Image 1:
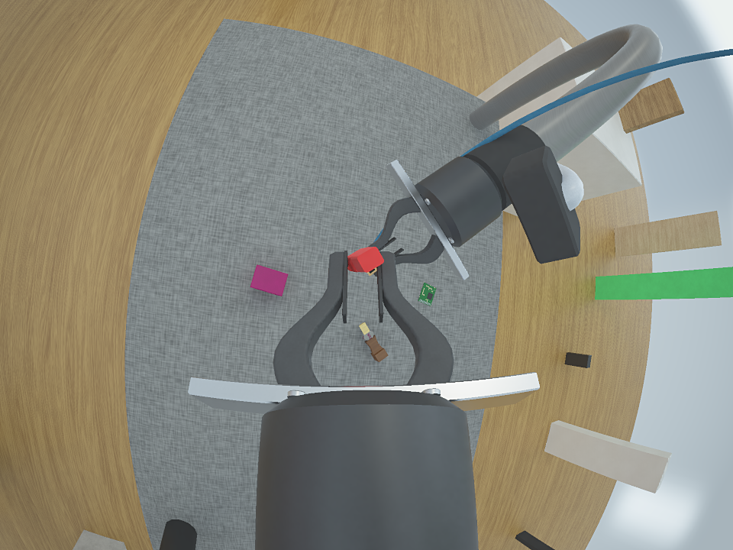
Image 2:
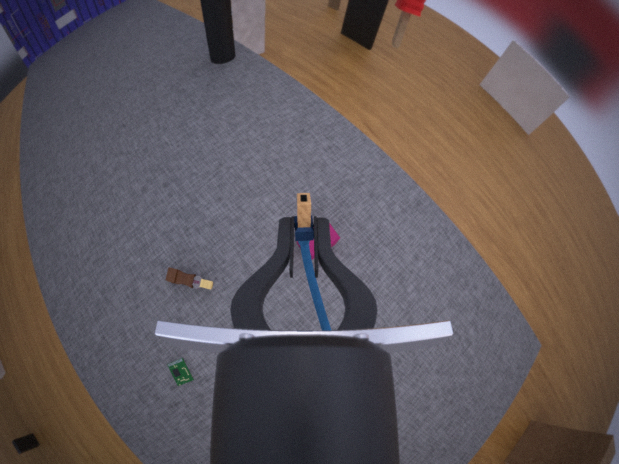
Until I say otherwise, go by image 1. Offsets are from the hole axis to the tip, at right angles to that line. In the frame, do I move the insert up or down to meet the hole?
down
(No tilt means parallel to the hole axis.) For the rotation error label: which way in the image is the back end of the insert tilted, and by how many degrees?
Right, 7.1°
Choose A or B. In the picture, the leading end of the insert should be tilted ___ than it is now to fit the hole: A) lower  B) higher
B
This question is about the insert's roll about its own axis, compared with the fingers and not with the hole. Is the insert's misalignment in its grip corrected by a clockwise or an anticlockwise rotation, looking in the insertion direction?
Clockwise
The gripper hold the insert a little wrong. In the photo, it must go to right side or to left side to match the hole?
Right side
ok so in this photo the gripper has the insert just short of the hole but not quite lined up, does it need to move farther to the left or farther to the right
farther to the right
